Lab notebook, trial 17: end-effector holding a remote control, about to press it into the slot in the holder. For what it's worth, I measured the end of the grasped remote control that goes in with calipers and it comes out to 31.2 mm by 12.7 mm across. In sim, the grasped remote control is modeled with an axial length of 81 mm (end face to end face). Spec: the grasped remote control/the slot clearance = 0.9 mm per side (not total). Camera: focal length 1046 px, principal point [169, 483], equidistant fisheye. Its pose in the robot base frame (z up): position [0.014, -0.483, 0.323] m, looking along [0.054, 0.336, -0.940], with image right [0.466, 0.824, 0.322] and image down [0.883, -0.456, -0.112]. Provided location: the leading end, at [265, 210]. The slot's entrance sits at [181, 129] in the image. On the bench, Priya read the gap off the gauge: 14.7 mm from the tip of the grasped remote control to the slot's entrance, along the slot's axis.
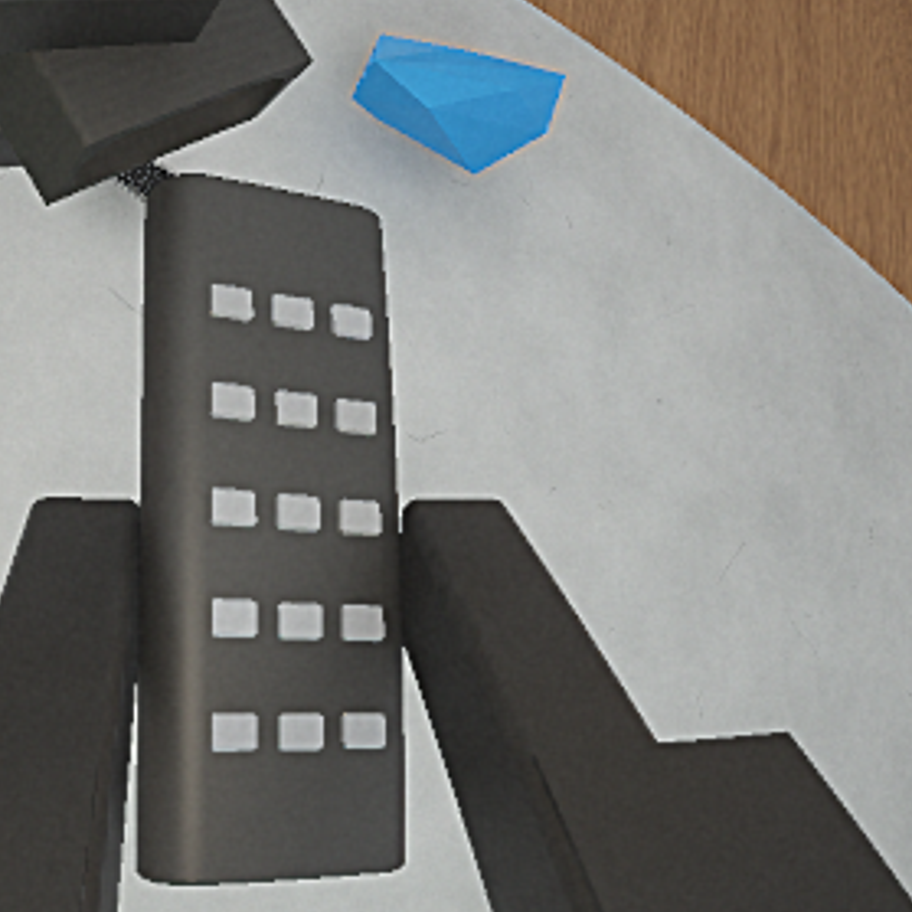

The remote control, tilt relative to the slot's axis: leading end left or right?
right
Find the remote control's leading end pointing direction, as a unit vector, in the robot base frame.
[-0.84, 0.53, -0.11]
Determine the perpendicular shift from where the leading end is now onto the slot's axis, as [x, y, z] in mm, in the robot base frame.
[0.1, -3.6, -1.6]
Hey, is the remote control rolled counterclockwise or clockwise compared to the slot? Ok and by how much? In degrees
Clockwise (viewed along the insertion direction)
2° counterclockwise
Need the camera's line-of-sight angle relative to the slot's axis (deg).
77
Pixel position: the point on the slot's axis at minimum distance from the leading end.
[238, 225]
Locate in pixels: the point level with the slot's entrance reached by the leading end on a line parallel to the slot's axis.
[207, 115]
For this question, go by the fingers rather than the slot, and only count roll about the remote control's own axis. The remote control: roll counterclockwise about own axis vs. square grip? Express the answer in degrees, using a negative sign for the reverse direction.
-20
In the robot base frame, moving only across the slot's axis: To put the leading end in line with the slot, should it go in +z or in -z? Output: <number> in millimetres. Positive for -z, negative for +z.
1.6
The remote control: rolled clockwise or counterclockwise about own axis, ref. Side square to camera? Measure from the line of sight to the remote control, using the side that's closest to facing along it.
clockwise
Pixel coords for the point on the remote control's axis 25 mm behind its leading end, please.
[270, 393]
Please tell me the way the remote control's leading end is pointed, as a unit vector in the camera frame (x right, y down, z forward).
[0.01, -0.97, 0.24]
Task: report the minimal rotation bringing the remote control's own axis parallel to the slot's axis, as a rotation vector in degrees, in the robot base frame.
[0, 7, 34]
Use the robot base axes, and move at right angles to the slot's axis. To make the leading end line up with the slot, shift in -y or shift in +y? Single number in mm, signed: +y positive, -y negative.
-3.6
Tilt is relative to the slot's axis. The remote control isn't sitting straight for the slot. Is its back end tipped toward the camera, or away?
Toward
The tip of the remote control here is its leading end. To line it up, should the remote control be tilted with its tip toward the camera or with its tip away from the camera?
Tilt it 25° with its tip toward the camera.
